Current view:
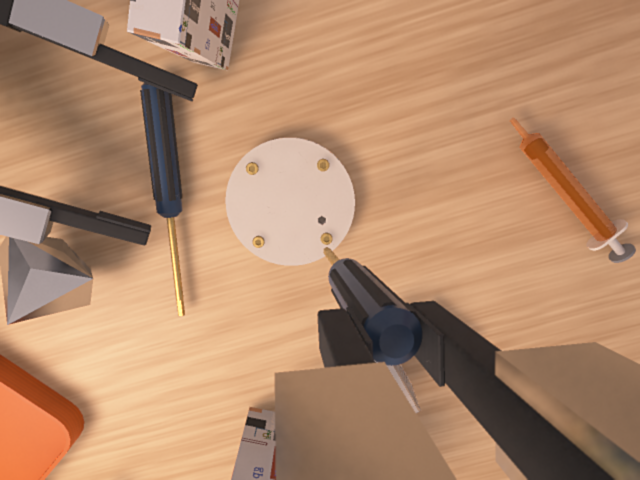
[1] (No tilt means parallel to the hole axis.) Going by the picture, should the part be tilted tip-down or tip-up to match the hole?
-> tip-up
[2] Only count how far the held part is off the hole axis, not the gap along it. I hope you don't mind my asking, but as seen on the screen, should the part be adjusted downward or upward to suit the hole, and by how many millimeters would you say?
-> Upward, 10.6 mm
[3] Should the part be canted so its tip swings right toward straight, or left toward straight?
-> Right
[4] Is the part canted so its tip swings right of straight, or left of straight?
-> Left
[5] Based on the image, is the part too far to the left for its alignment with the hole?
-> No
